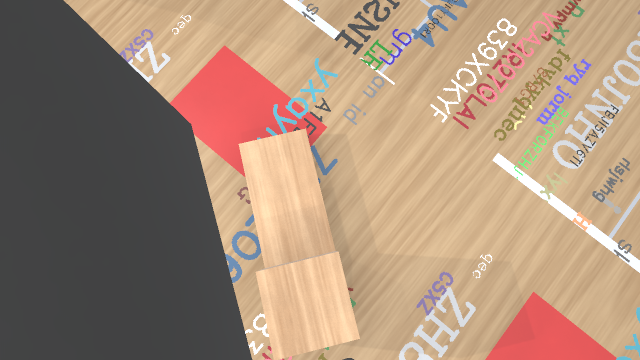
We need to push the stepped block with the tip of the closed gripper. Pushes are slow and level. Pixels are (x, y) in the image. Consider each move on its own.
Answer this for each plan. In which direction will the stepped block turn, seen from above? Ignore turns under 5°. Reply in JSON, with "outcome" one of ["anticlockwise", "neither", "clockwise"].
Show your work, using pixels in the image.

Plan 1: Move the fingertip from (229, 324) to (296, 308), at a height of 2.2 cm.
Center of mass: (300, 263)
Looking along the push, its line passes 3.3 cm right of the center of mass.
Pushing on the right turns it counterclockwise.
Answer: {"outcome": "anticlockwise"}

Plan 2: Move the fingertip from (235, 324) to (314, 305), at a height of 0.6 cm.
Center of mass: (300, 263)
Looking along the push, its line passes 3.7 cm right of the center of mass.
Pushing on the right turns it counterclockwise.
Answer: {"outcome": "anticlockwise"}
